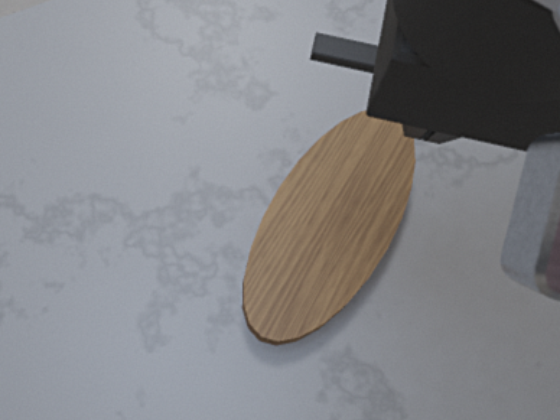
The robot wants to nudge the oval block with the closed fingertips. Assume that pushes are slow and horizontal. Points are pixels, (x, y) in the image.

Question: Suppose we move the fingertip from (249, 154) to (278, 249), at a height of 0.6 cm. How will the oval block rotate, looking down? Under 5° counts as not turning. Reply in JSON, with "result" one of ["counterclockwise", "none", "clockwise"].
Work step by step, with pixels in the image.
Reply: In the image, it goes mostly down.
The center of mass is at (330, 221).
The push's line passes left of the center of mass.
Pushing down, left of the center of mass, turns it counterclockwise.
Answer: {"result": "counterclockwise"}
